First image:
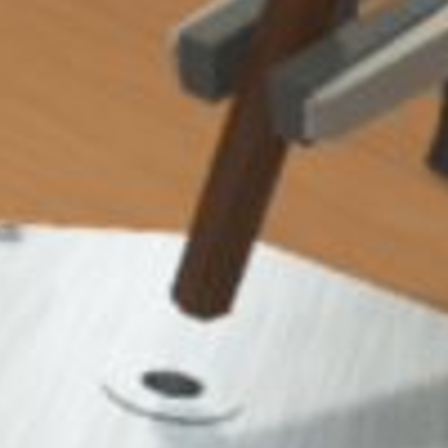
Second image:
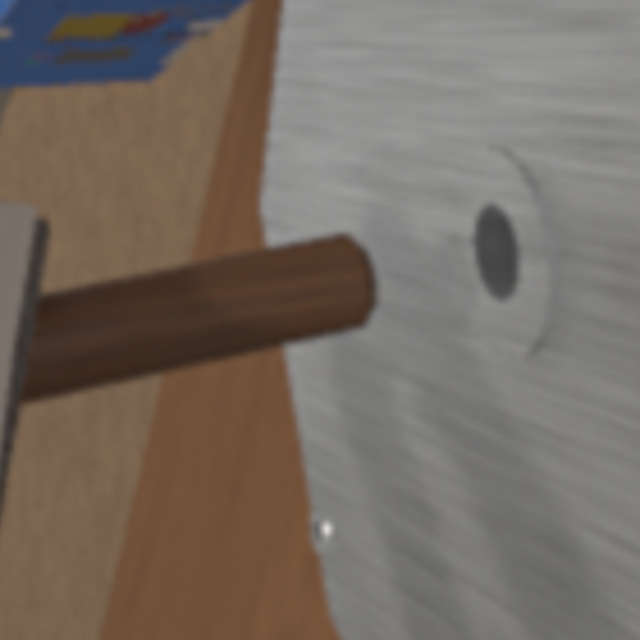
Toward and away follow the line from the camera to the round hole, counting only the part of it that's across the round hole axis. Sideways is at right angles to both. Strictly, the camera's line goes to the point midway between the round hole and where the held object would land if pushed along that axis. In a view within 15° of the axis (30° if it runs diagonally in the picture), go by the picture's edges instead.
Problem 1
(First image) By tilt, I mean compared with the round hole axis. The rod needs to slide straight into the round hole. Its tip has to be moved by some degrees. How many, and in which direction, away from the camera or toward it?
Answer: 4.8 degrees, toward the camera.

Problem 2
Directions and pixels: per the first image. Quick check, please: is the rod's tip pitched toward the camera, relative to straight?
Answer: No

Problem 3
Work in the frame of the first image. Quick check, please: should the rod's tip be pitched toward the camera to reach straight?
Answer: Yes

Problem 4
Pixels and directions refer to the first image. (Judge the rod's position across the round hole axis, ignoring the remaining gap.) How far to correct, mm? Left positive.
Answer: 1.3 mm

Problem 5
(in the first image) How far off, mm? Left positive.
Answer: -1.3 mm

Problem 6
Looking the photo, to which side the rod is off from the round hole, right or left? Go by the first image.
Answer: Right

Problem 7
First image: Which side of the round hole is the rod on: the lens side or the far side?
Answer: the lens side

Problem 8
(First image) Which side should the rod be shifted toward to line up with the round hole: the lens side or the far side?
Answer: the far side

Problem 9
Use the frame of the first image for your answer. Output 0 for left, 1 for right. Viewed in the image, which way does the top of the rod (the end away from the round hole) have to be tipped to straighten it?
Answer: 0

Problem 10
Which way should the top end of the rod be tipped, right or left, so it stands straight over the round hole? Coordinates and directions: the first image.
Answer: It should be tipped left.

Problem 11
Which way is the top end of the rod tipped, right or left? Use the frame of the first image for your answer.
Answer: It's tipped right.
